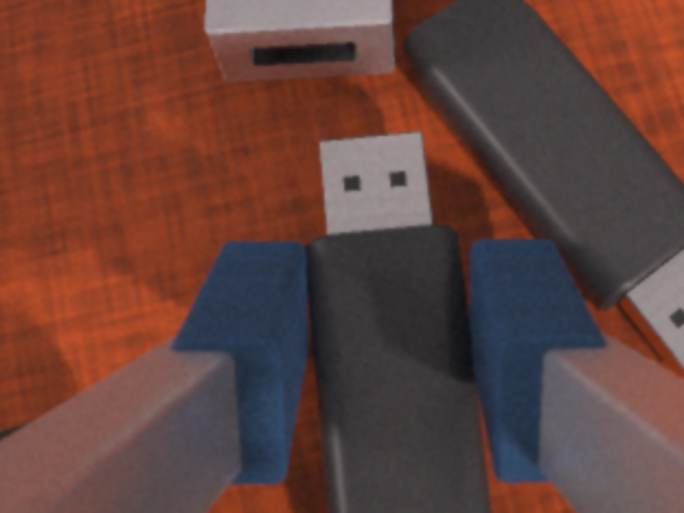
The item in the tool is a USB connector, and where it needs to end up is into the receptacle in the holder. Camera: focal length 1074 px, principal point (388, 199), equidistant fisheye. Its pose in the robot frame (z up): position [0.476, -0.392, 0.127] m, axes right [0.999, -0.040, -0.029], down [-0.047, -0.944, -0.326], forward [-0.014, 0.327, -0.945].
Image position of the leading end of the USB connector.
(370, 142)
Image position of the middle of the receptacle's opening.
(303, 54)
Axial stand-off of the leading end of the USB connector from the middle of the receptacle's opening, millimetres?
9.1 mm
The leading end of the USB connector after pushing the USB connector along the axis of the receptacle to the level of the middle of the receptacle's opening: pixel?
(368, 72)
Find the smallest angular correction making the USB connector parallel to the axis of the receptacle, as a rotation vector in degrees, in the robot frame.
[-1, 0, -4]
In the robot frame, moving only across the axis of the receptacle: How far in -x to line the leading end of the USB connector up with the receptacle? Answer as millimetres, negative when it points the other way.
7.3
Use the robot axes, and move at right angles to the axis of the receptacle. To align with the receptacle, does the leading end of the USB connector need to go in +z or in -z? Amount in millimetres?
+z, 5.7 mm
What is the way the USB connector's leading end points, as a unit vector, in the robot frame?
[-0.06, 1.00, 0.02]
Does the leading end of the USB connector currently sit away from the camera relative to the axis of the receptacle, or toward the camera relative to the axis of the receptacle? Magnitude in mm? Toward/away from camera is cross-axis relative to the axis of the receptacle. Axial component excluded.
Away, 5.2 mm
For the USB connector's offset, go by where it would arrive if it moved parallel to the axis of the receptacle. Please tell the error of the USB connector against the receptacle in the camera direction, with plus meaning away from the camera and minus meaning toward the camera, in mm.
+5.2 mm
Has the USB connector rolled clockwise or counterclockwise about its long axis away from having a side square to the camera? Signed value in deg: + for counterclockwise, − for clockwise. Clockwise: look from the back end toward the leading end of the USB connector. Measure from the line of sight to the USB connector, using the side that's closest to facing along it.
-1
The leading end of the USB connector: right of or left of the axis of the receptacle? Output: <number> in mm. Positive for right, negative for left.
7.6
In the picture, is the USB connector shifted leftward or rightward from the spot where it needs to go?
It's shifted rightward.
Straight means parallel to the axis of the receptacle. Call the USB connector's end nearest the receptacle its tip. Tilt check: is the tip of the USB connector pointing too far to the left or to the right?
left
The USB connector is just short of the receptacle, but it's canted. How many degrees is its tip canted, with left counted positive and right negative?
+4°
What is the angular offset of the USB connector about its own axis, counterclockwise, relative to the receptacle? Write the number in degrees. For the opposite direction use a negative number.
-1
